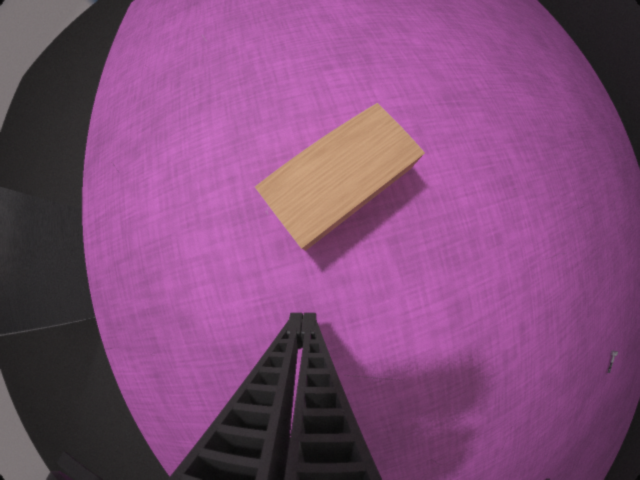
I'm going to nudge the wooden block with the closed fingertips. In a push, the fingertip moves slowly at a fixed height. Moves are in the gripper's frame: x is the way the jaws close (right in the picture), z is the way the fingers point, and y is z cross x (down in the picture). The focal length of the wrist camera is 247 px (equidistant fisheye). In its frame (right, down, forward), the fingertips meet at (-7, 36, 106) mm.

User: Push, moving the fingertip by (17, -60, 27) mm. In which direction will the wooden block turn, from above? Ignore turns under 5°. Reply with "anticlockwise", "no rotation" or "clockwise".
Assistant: clockwise

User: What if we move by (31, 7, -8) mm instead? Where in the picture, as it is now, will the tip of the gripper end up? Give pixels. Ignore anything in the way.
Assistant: (374, 340)

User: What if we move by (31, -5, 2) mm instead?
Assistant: (372, 307)
